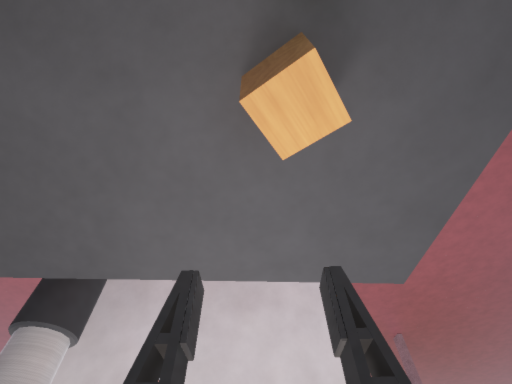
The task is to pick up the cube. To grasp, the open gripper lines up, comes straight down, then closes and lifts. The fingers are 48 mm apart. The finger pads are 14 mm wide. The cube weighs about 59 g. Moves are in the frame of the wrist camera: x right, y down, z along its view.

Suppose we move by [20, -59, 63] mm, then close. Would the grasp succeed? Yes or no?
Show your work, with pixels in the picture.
Open fingertips: [253, 156] and [328, 153]
Their height above the table: 43 mm
Way in: clear.
The fingers overlap it by 3 mm from their tips.
They meet a corner or a slope.
That's too steep for friction to hold.
Answer: No

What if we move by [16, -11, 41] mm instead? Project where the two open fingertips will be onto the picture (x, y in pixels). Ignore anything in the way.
[244, 236] and [331, 233]

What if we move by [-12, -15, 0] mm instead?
[171, 242] and [290, 238]

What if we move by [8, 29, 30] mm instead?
[228, 317] and [321, 315]

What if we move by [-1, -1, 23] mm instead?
[208, 262] and [306, 259]

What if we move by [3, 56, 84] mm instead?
[230, 319] and [297, 317]

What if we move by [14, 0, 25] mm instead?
[240, 263] and [336, 260]

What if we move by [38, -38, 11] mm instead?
[292, 186] and [401, 183]

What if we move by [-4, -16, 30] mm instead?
[206, 230] and [299, 227]
